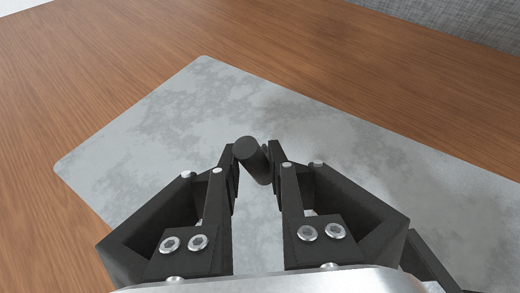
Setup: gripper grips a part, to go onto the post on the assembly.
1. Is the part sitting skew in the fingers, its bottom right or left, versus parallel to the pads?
right

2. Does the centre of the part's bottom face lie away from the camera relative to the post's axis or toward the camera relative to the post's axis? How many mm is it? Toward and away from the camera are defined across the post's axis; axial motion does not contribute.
toward, 30 mm

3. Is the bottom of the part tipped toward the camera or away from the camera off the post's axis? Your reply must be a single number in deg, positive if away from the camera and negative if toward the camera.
+2
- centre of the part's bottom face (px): (265, 175)
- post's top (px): (264, 145)
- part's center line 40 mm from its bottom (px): (246, 150)
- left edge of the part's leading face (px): (255, 177)
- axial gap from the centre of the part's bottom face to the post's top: 3 mm
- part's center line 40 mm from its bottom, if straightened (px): (264, 146)
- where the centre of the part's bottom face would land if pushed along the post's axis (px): (265, 177)
